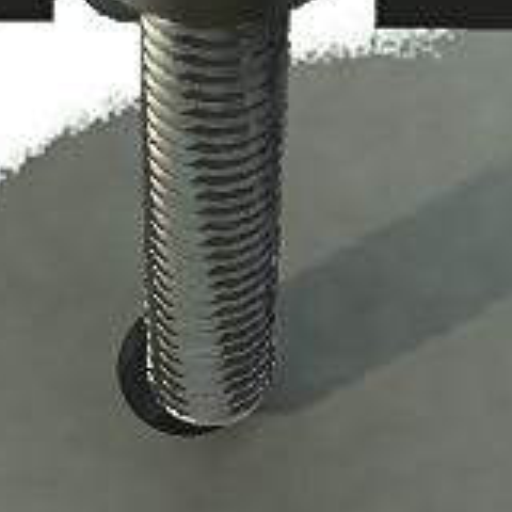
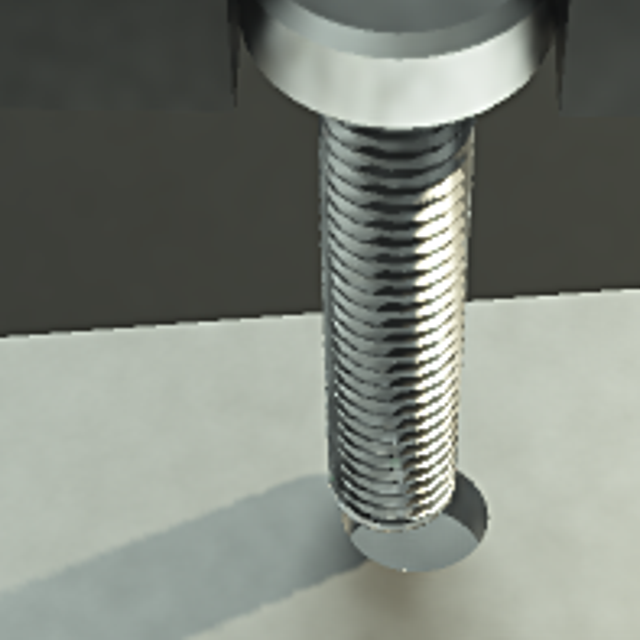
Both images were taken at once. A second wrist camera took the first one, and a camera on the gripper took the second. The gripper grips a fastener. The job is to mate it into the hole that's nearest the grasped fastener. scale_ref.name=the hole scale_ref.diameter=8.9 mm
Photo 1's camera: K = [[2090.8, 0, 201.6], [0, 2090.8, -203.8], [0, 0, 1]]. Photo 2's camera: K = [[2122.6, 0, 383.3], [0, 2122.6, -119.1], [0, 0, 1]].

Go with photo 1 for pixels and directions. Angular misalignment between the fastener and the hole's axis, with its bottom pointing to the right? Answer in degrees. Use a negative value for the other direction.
-1.4
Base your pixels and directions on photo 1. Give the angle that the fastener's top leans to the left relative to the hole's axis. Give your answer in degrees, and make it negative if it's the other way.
-1.4
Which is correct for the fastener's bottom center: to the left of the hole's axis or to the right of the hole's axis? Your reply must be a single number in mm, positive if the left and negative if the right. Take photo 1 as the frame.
-1.4
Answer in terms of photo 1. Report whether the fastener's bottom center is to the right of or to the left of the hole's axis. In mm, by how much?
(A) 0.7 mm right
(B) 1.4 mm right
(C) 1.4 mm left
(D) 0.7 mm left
B
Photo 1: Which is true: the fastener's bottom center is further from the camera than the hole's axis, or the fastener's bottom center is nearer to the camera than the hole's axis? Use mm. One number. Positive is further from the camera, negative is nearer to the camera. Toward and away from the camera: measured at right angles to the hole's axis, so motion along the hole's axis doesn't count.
-1.1
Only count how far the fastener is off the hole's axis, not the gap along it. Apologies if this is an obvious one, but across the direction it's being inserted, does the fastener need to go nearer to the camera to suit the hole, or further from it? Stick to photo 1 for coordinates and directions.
further
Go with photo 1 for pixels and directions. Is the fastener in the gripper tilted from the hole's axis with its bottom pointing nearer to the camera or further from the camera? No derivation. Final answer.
Nearer
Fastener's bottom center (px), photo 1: [210, 372]
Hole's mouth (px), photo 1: [187, 366]
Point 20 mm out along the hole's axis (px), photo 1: [180, 241]
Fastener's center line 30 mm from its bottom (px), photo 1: [214, 63]
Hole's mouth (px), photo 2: [415, 513]
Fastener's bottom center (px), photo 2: [391, 477]
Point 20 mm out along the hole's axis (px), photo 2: [425, 265]
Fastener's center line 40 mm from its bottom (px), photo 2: [397, 32]
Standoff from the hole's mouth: 1.9 mm
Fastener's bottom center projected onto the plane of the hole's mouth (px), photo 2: [391, 500]
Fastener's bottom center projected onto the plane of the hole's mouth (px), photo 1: [210, 382]
